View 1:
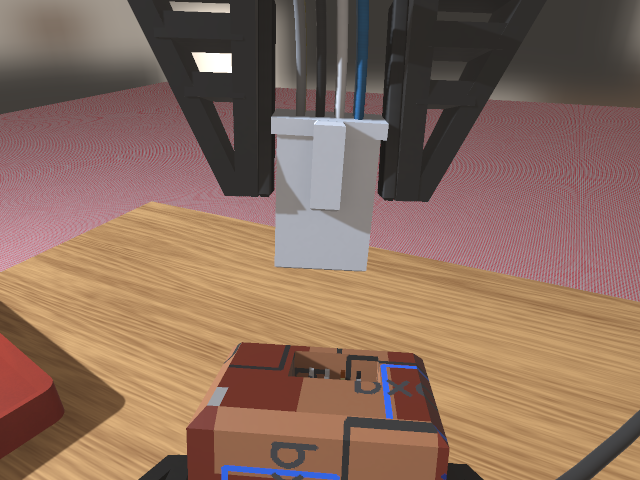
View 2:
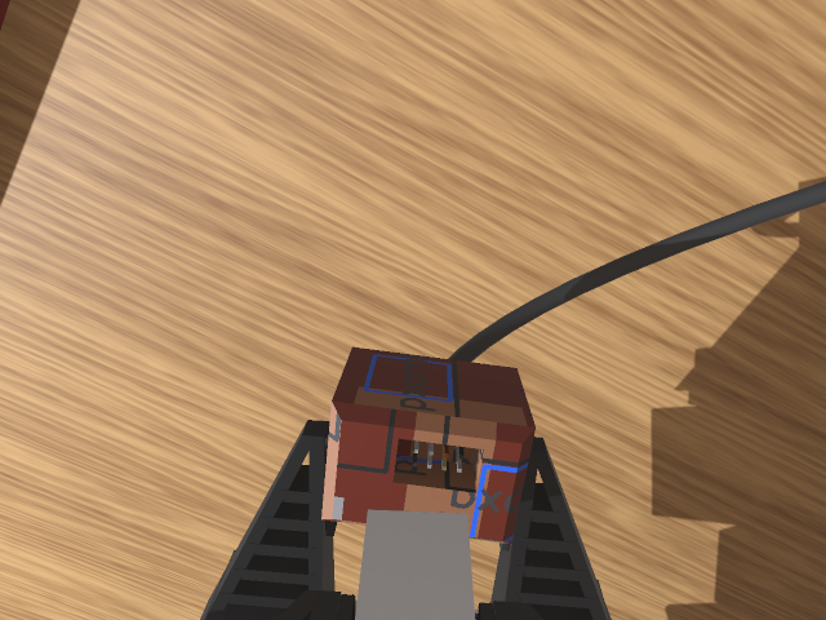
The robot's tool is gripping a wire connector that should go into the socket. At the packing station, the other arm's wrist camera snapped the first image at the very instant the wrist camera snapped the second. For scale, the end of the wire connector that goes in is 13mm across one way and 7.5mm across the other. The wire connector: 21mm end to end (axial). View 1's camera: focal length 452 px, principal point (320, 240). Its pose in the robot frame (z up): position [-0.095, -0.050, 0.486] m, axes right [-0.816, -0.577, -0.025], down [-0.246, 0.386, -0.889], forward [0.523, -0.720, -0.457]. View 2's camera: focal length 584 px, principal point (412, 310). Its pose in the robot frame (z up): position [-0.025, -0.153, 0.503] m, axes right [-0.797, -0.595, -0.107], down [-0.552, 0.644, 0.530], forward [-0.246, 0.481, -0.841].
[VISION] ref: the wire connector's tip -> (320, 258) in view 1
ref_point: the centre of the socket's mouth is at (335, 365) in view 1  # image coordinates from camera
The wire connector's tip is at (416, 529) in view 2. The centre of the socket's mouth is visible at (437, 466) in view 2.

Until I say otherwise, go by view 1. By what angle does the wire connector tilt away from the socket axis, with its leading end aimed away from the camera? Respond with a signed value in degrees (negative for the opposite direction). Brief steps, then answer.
If it were straight, the wire connector would be seen about 75° from end-on
It's seen about 64° from end-on
Its tail end leans 75 - 64 = 11° toward the camera, so its leading end points away from the camera
Answer: +11
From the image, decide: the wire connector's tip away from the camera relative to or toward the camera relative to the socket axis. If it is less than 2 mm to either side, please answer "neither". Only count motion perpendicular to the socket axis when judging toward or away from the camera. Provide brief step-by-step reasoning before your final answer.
View 1: leading end at (320, 258), socket at (335, 365)
View 2: leading end at (416, 529), socket at (437, 466)
Let g be the gap along the axis, d the offset away from view 1's camera, and s the offset to the right in view 1
s ≈ -2.9 mm
In view 1 it looks 15.2 mm out along the axis: 0.88 g + 0.47 d + 0.01 s = 15.2
In view 2 it looks 8.2 mm out along the axis: 0.54 g - 0.84 d + 0.07 s = 8.2
Solving: g = 16.9 mm, d = 0.8 mm
Answer: neither
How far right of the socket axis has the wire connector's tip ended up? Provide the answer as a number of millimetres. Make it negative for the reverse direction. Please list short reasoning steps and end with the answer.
Leading end at (320, 258), socket at (335, 365)
Gap along the axis ≈ 16.9 mm
Pushed straight in, it lands at (316, 362)
Its miss has a component of 18.3 px left
Scale that way ≈ 6.38 px/mm
Offset = 18.3 / 6.38 = 2.9 mm
Answer: -2.9
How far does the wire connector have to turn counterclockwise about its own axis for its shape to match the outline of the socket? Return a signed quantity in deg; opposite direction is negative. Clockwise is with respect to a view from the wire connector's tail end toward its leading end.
-5
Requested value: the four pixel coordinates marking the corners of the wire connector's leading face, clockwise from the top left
(278, 246), (361, 250), (366, 272), (274, 268)
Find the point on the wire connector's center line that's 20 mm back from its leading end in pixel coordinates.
(328, 122)
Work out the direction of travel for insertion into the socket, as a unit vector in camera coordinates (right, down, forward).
[-0.03, 0.97, 0.22]
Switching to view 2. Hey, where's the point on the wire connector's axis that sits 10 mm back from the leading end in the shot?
(415, 598)
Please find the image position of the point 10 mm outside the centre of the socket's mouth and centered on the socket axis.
(437, 504)
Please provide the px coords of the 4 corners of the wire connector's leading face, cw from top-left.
(367, 507), (467, 511), (463, 550), (368, 546)
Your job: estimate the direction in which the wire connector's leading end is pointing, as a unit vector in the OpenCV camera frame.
[0.02, -0.48, 0.88]
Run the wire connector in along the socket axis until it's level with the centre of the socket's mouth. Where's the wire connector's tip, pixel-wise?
(420, 460)
